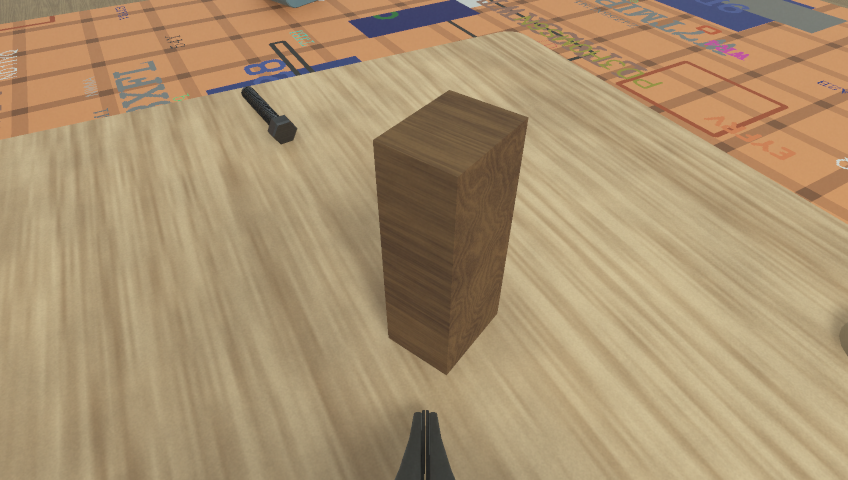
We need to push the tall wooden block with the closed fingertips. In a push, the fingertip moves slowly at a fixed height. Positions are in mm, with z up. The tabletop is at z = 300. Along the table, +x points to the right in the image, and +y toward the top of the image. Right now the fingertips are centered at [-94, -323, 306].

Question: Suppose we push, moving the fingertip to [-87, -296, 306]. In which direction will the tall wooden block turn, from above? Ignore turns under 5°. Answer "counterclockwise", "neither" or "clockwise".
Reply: counterclockwise

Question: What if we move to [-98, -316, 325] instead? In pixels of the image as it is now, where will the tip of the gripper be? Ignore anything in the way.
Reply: [413, 368]

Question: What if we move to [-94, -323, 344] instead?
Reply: [425, 346]
